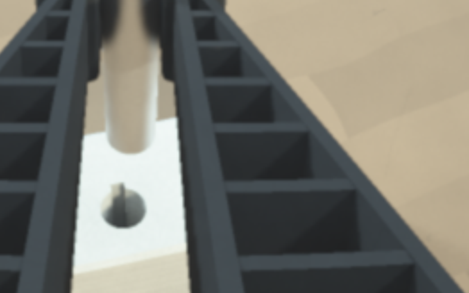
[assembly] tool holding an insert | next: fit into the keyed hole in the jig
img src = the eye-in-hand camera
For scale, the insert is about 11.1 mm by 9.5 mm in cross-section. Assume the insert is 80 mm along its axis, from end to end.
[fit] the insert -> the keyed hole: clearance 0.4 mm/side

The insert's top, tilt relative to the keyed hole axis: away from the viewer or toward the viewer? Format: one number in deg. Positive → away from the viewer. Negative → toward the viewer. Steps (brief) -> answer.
If it were straight, the insert would be seen about 33° from end-on
It's seen about 33° from end-on
Its top leans 33 - 33 = 0°
So: 0
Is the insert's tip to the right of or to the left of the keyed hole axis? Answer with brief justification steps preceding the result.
Leading end at (130, 135), keyed hole at (123, 208)
Gap along the axis ≈ 29.8 mm
Pushed straight in, it lands at (130, 207)
Its miss has a component of 7.2 px to the right
Scale that way ≈ 4.55 px/mm
Offset = 7.2 / 4.55 = 1.6 mm
So: right
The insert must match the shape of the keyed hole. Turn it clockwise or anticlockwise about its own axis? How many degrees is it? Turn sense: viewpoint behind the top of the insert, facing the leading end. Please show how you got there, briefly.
Across its leading end, its midline runs from (108, 135) to (152, 135)
Matched to the keyed hole, that would run from (109, 139) to (151, 130)
So it's rolled about 13° clockwise
So: anticlockwise, 13 deg
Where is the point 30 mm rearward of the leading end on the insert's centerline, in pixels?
(130, 37)
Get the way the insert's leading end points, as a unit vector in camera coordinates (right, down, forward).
[0.00, 0.65, 0.76]
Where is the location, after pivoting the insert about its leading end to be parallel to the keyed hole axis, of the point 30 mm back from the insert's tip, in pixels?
(130, 37)
